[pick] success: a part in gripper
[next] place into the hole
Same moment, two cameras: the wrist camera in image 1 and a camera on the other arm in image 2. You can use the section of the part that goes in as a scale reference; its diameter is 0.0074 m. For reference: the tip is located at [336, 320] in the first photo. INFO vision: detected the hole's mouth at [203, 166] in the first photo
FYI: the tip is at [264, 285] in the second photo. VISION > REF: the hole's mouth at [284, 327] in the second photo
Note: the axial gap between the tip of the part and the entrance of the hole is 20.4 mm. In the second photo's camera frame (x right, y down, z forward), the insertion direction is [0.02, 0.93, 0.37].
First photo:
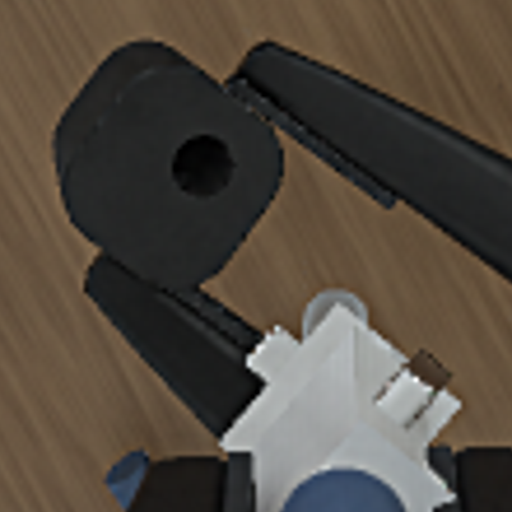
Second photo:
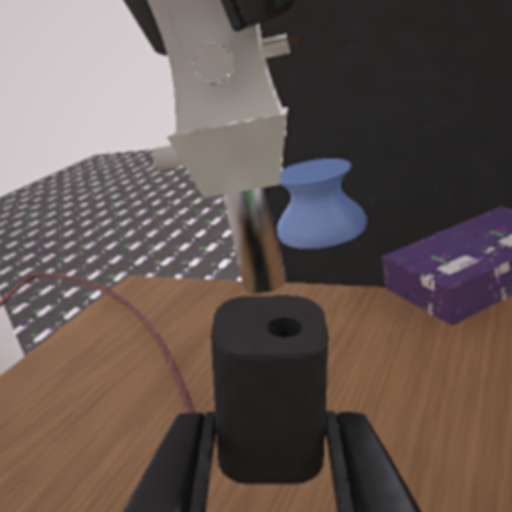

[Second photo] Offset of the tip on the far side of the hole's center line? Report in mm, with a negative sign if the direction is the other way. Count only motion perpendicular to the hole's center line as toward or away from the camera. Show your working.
The second photo: tip at [264, 285], hole at [284, 327]
The first photo: tip at [336, 320], hole at [203, 166]
Let g be the gap along the axis, d the offset away from the second photo's camera, and s the offset to the right in the second photo
s ≈ -3.6 mm
In the second photo it looks 6.9 mm out along the axis: 0.84 g + 0.55 d + 0.01 s = 6.9
In the first photo it looks 22.9 mm out along the axis: 0.22 g - 0.94 d - 0.24 s = 22.9
Solving: g = 20.5 mm, d = -18.7 mm
=> -18.7

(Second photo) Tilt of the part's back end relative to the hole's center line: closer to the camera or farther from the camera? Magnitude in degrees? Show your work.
If it were straight, the part would be seen about 61° from end-on
It's seen about 69° from end-on
Its back end leans 69 - 61 = 8° farther from the camera, so its tip points closer to the camera
=> Farther, 8°
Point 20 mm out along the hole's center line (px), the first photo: [228, 198]
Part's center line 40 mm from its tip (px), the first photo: [342, 484]
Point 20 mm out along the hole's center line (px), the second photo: [284, 241]
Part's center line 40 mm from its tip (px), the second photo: [214, 39]
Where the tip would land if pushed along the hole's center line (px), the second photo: [266, 384]
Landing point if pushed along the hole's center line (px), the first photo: [299, 275]

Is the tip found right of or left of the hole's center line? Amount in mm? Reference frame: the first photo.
Right, 12.3 mm

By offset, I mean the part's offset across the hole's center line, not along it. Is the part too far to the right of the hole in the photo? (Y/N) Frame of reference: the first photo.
Y
